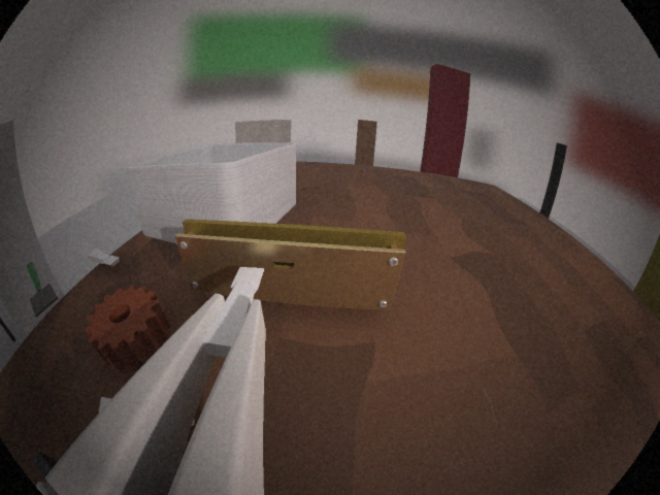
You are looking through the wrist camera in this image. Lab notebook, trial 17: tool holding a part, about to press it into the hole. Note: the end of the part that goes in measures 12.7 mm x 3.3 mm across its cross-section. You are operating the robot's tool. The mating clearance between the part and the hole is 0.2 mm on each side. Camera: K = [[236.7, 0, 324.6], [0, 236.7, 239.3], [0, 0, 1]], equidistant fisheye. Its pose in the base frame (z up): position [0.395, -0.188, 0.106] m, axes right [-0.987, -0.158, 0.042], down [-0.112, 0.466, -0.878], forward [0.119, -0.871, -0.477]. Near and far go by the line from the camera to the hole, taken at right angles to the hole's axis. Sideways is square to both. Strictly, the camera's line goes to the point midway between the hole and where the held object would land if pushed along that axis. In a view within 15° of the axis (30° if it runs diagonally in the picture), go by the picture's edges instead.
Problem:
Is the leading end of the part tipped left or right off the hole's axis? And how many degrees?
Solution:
left, 4 deg
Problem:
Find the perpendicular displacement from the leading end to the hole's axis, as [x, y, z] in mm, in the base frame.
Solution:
[-13.6, -1.3, -0.6]
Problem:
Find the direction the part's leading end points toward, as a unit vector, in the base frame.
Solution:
[0.17, -0.98, 0.00]
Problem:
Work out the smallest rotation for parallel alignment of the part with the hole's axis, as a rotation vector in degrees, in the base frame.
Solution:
[0, 0, -5]
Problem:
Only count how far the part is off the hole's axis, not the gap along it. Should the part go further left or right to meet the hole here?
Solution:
right
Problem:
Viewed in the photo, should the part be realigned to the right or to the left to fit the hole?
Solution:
Right
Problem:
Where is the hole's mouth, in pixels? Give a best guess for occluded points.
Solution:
[282, 265]
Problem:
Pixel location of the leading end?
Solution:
[252, 270]
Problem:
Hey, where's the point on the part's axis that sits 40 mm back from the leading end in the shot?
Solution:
[228, 333]
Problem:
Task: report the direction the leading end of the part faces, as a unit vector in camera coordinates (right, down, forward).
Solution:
[-0.02, -0.48, 0.88]
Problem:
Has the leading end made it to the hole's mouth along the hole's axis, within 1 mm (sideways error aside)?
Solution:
no
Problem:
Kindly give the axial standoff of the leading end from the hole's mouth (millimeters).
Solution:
7.3 mm
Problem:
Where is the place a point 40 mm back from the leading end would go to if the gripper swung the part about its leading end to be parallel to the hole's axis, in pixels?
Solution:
[221, 331]
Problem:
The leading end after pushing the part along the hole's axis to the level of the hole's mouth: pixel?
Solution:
[256, 262]
